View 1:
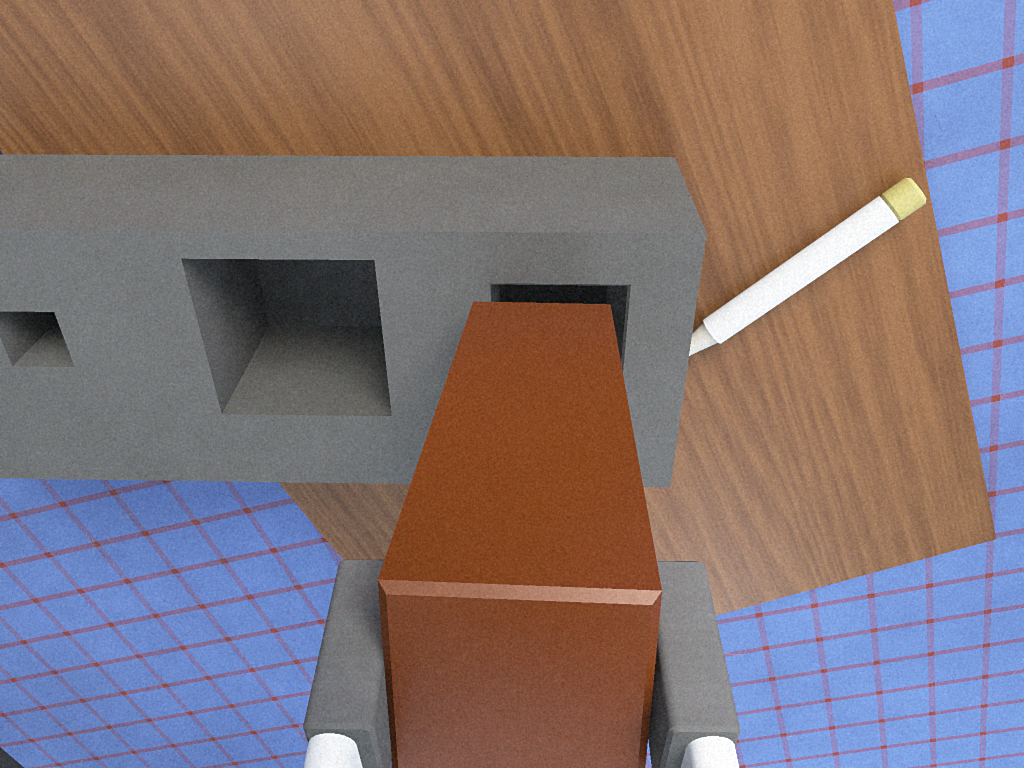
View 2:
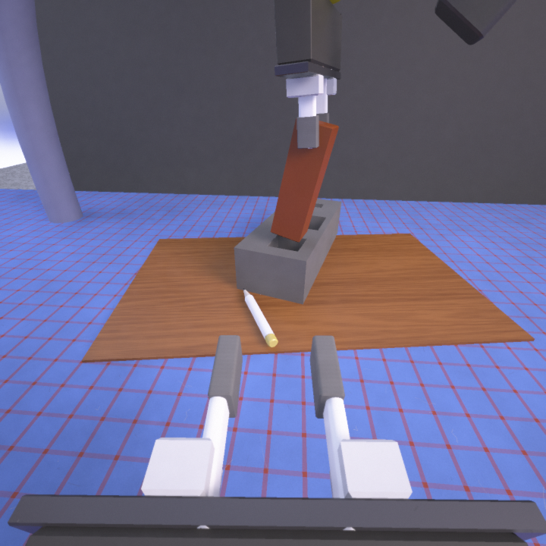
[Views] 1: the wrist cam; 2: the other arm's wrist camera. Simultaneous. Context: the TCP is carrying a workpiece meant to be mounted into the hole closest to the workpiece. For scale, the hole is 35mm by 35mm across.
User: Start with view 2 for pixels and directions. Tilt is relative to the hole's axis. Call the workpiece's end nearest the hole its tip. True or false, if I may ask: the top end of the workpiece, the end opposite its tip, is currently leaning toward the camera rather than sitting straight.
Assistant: True
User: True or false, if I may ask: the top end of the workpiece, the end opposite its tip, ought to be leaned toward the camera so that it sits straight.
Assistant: False
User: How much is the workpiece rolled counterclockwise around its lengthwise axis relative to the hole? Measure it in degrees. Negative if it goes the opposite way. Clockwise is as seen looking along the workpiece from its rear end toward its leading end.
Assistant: 0
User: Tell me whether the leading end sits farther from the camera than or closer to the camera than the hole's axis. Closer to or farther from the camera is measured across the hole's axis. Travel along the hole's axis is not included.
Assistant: farther
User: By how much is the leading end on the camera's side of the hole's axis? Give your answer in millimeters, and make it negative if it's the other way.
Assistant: -4.3
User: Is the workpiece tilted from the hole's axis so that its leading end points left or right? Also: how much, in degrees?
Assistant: left, 12°
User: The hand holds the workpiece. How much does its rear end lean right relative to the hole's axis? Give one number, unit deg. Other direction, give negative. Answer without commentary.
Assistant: 12
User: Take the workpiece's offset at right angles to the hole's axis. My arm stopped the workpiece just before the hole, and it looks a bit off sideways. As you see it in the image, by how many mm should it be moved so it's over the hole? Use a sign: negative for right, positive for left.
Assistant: +1.5 mm
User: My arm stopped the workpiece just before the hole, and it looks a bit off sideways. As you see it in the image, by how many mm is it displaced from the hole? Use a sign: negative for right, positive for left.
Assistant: -1.5 mm
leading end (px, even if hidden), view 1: (540,364)
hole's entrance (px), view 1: (557,344)
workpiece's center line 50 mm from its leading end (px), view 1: (533,457)
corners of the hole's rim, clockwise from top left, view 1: (490,285), (627,286), (618,398), (492,397)
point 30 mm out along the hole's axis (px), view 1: (559,411)
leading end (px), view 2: (289,232)
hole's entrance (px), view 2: (287,242)
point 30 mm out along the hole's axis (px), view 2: (288,217)
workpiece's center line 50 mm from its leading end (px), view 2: (300,190)
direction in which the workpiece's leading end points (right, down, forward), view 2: [-0.21, 0.81, 0.55]
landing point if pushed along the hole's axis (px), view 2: (288,240)
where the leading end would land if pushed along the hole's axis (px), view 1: (540,344)
